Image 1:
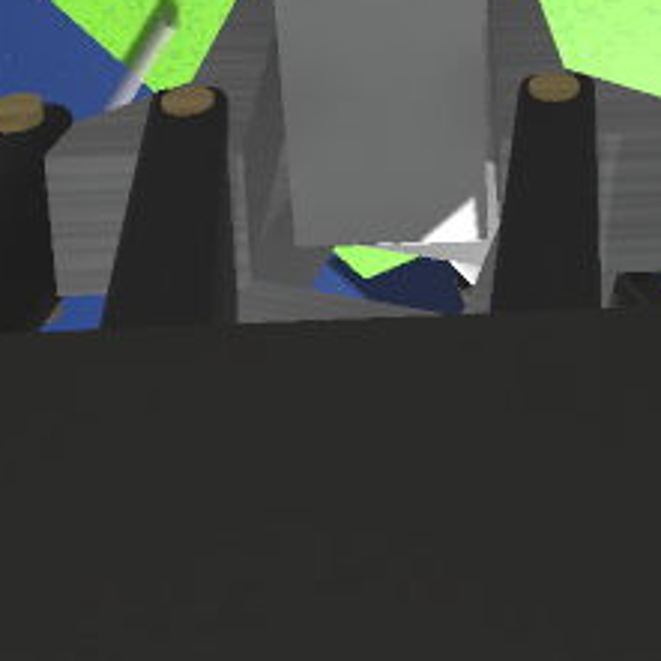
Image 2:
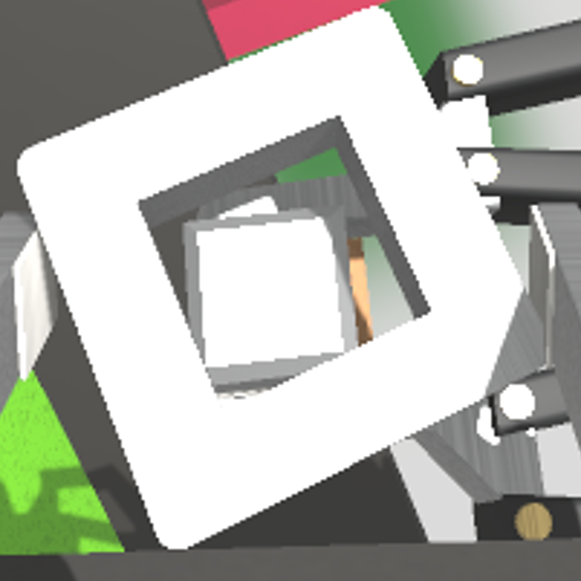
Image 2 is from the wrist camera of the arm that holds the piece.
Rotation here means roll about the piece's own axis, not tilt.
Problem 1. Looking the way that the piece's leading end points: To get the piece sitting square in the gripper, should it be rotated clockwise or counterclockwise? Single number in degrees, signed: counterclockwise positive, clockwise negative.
-24
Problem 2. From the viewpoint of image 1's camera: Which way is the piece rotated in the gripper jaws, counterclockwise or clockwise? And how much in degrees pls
24 deg clockwise
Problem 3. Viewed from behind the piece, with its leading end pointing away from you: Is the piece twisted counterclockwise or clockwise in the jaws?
counterclockwise
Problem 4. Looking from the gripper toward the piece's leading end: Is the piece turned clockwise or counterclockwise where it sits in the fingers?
counterclockwise
